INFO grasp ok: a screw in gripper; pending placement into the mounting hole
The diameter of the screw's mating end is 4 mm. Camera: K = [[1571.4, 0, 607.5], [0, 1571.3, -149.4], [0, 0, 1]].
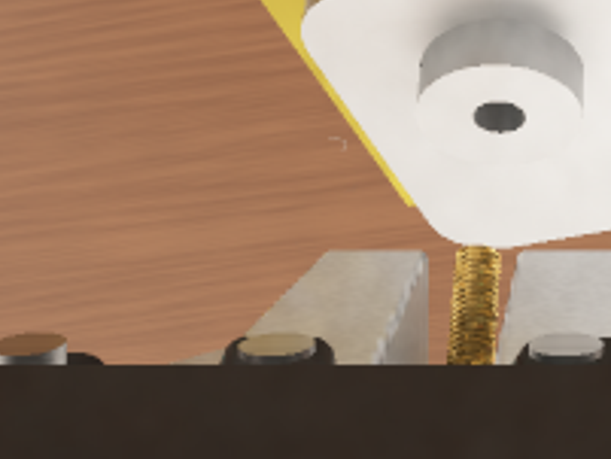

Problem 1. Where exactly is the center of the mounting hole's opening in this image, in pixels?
x=499, y=117
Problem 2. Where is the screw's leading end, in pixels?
x=478, y=255
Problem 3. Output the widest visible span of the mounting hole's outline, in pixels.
53
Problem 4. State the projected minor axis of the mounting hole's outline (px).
32
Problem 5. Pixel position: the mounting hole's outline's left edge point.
x=472, y=115
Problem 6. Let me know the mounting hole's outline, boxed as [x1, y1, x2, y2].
[472, 101, 525, 132]
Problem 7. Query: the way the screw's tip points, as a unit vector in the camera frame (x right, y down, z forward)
[0.00, -0.69, 0.72]
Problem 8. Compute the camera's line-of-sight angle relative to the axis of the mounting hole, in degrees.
54
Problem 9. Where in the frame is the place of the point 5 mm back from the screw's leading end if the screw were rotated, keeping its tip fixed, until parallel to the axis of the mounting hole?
x=474, y=308
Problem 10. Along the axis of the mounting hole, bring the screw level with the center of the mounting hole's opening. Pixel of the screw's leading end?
x=487, y=113
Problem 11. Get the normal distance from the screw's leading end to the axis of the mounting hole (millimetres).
1.2
